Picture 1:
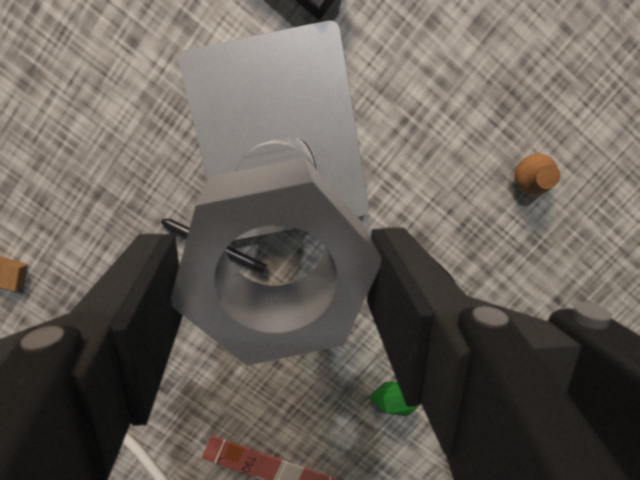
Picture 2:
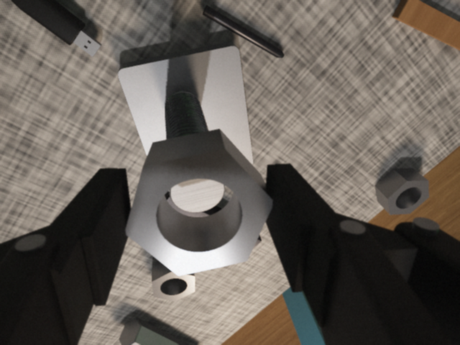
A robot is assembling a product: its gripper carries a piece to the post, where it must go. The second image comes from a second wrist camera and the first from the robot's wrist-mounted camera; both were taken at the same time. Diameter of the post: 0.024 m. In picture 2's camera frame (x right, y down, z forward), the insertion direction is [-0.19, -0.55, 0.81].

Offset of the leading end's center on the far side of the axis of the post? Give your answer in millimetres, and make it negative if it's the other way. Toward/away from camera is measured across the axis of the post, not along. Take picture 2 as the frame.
-13
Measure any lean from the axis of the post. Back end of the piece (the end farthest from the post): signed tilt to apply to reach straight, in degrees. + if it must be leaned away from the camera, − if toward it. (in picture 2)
11°
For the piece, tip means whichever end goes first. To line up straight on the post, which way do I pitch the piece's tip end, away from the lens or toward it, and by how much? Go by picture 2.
Toward the lens, 11°
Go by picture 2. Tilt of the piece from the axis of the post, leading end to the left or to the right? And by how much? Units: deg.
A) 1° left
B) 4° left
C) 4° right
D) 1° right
C
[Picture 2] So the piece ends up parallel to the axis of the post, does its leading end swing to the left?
yes
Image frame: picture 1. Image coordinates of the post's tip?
(276, 184)
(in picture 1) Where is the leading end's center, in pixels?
(275, 241)
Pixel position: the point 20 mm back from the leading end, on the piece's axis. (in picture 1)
(276, 280)
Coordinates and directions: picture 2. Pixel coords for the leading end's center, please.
(199, 186)
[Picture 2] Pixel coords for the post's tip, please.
(197, 191)
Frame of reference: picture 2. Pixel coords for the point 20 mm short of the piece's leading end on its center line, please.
(199, 217)
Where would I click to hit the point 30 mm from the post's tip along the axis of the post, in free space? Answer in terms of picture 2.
(207, 246)
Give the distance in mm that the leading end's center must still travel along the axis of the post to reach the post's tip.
14 mm
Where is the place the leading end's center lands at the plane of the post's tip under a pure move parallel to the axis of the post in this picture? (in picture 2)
(195, 165)
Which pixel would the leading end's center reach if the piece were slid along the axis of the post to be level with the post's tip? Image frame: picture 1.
(280, 229)
